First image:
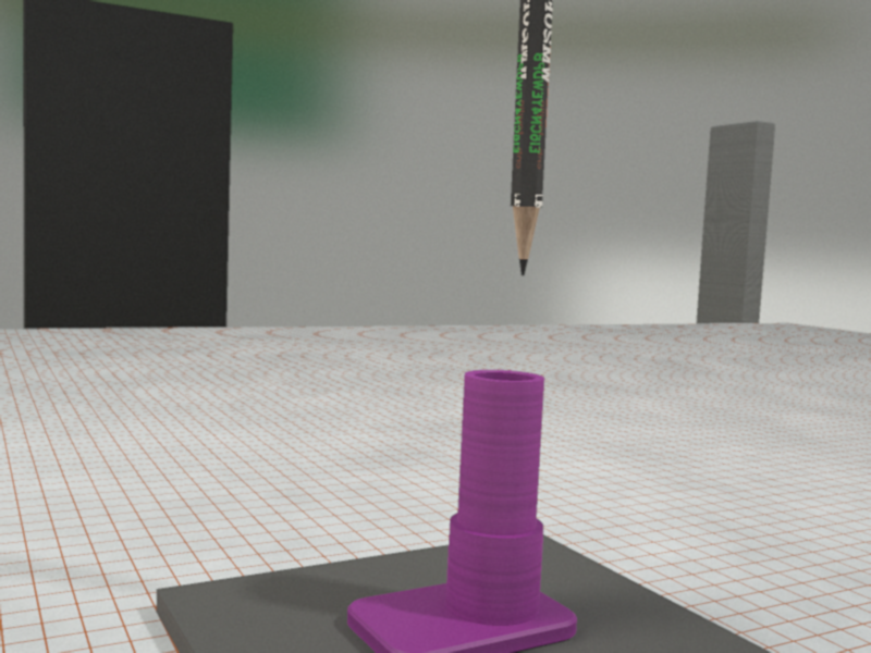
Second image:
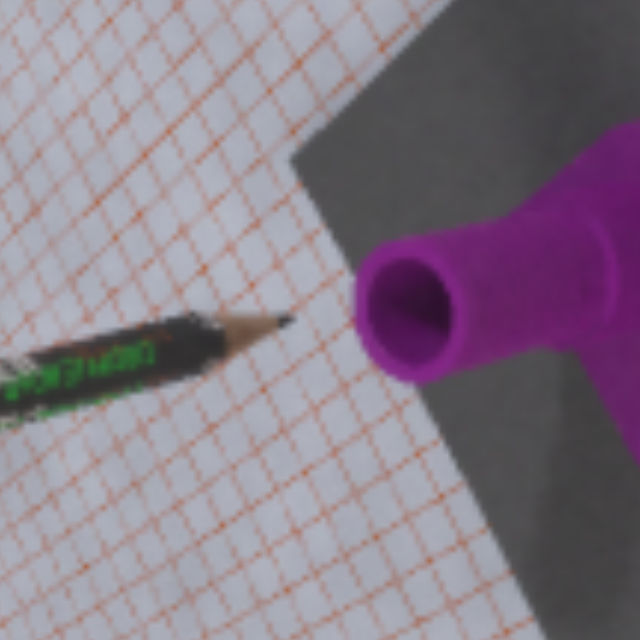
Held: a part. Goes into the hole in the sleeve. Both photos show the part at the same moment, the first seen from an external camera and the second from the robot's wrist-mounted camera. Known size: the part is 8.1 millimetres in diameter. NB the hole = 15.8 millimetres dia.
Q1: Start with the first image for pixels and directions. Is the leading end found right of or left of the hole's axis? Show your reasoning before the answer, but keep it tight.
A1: Leading end at [522, 275], hole at [504, 375]
Gap along the axis ≈ 26.4 mm
Pushed straight in, it lands at [517, 376]
Its miss has a component of 13.0 px right
Scale that way ≈ 3.84 px/mm
Offset = 13.0 / 3.84 = 3.4 mm
Answer: Right

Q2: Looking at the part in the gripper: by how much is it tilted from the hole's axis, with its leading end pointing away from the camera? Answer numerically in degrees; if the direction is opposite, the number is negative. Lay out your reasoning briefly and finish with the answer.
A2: If it were straight, the part would be seen about 88° from end-on
It's seen about 85° from end-on
Its rear end leans 88 - 85 = 3° towards the camera, so its leading end points away from the camera
Answer: +3
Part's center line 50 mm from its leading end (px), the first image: [532, 76]
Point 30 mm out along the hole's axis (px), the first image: [510, 261]
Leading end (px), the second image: [293, 318]
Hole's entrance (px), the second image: [407, 312]
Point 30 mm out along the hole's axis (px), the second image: [271, 347]
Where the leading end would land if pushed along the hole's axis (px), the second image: [411, 289]
